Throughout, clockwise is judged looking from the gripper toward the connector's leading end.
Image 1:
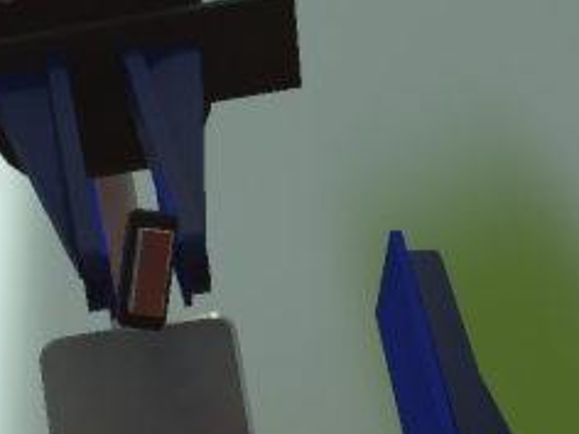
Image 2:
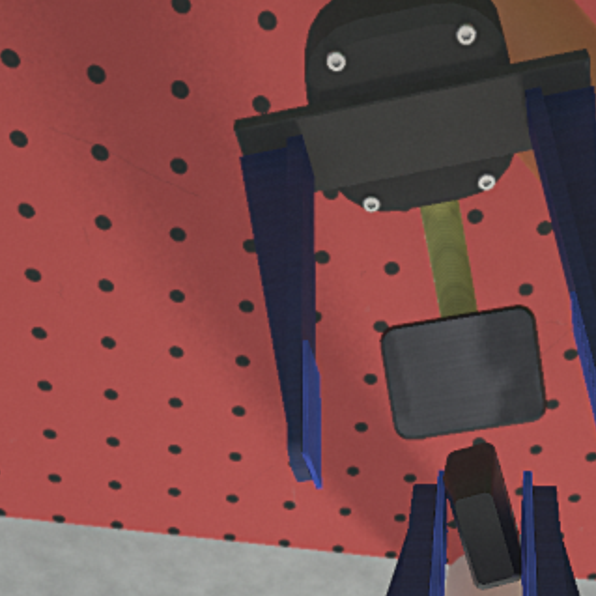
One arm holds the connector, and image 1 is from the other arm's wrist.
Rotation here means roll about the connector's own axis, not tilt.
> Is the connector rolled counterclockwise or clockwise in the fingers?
counterclockwise
